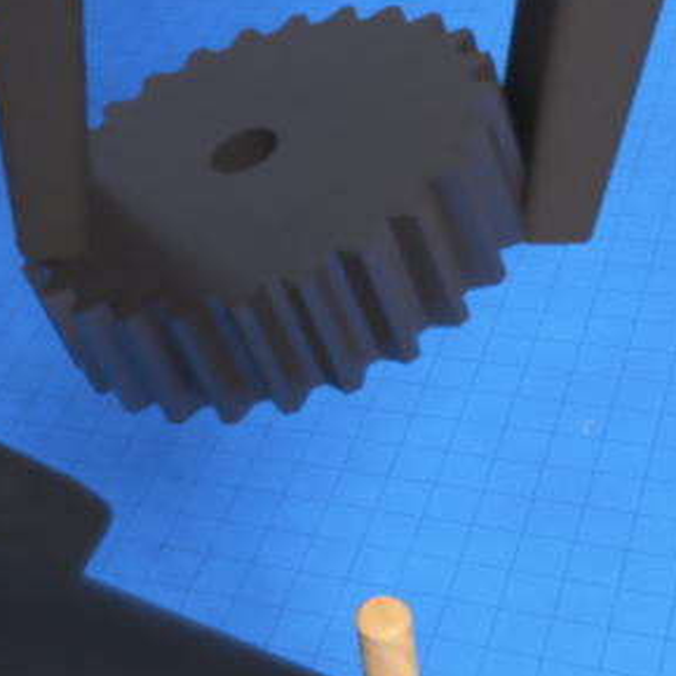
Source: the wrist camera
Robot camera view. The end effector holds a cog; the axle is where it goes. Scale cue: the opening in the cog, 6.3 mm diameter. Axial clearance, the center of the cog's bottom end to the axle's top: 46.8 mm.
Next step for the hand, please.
Swing the cog's top 12° to the right, pivoting on its bottom. Shift the cog 3.7 mm to the right and 2.3 mm nearer to the camera. Then push it straight on.
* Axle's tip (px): (382, 612)
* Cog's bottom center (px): (289, 251)
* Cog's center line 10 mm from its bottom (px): (249, 164)
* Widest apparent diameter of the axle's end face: 44 px
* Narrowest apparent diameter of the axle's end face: 33 px
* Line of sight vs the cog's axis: 56°
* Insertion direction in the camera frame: [0.22, 0.78, 0.59]
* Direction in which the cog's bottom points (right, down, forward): [0.42, 0.73, 0.53]
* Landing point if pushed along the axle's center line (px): (344, 600)
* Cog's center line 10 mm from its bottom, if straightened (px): (274, 158)
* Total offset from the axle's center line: 4.4 mm
